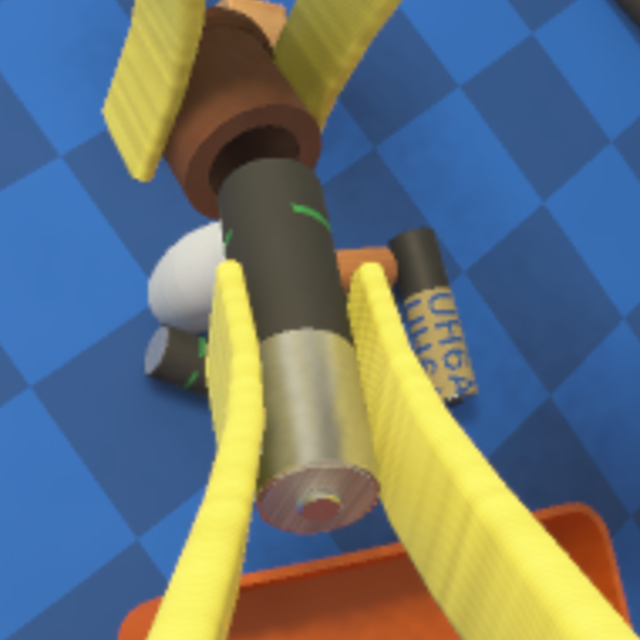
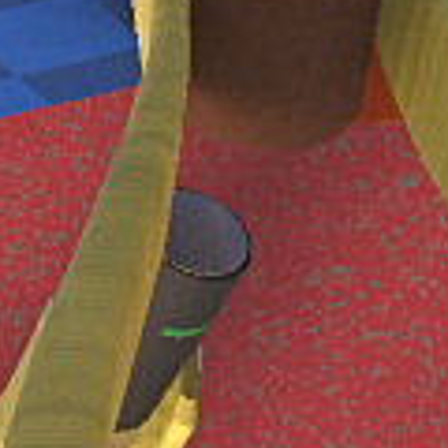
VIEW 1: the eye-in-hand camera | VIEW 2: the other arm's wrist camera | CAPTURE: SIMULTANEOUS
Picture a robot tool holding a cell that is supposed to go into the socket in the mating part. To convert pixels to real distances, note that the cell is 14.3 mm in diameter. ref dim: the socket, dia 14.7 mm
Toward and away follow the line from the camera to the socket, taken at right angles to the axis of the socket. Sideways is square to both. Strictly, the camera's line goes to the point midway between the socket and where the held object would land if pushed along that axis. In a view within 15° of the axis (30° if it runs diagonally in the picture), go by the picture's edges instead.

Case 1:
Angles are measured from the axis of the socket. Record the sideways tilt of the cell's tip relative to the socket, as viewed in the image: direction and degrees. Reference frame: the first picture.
Right, 15.0°

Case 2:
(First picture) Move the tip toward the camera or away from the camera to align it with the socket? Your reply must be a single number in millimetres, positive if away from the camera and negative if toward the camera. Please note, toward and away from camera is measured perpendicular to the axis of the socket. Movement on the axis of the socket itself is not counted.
+10
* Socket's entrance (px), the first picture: (254, 164)
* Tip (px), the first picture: (269, 195)
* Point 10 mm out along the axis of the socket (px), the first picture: (282, 208)
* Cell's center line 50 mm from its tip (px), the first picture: (318, 500)
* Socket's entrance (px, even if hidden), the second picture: (264, 86)
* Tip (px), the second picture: (196, 231)
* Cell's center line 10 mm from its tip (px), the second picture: (164, 286)
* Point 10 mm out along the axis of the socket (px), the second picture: (255, 153)
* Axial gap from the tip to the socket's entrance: 15 mm
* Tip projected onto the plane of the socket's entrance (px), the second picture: (209, 129)
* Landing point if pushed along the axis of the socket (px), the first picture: (226, 126)
